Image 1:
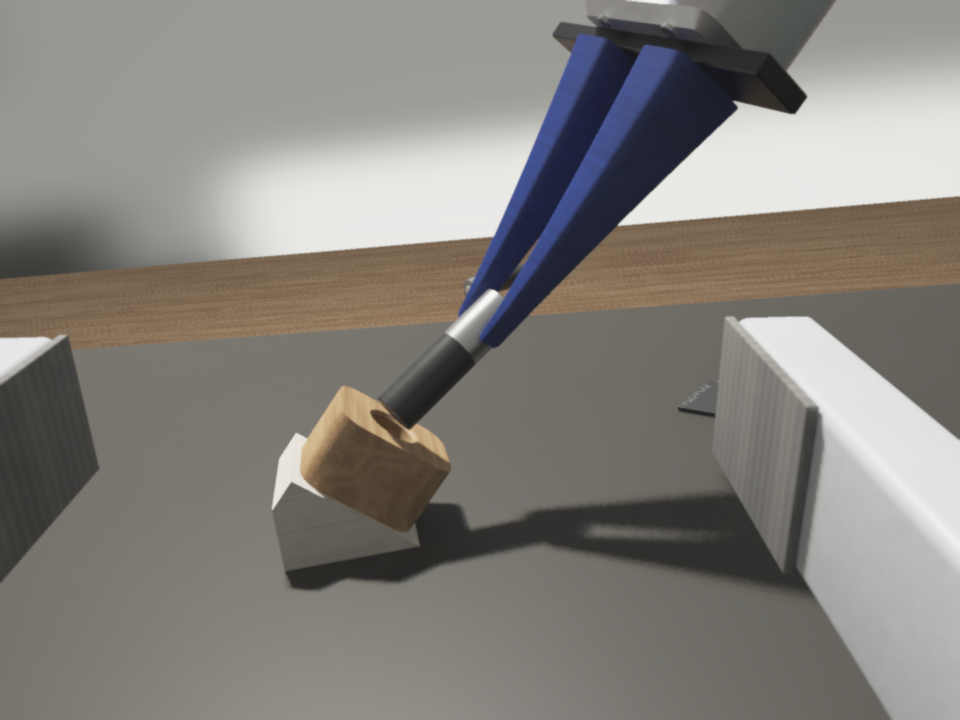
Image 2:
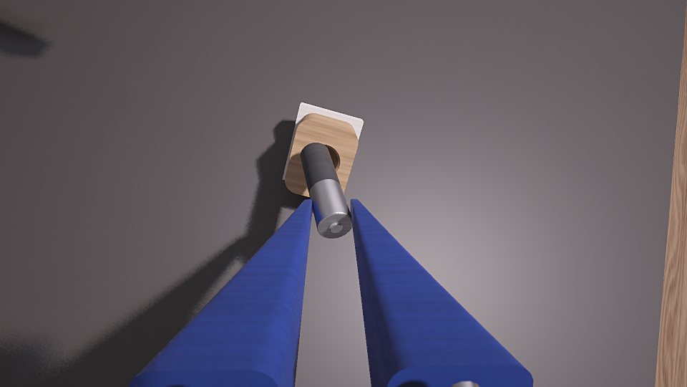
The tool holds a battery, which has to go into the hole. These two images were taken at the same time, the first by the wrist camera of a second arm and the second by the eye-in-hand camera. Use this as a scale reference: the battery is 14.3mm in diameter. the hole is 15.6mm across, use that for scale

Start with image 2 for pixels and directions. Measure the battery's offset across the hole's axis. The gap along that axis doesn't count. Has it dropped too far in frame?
No
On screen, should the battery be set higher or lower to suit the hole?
lower
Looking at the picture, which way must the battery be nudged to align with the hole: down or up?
Down
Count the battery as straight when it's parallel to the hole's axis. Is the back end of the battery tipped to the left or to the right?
right
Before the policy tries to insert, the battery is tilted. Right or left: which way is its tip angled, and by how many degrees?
Left, 11 degrees
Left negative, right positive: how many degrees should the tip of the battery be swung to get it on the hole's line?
11°
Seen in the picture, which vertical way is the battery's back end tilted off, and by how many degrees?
Down, 20°
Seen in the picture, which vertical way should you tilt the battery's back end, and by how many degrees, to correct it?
Up, 20°
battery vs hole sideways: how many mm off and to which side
3.8 mm, left
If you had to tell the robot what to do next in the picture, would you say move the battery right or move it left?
I'd say move it right.
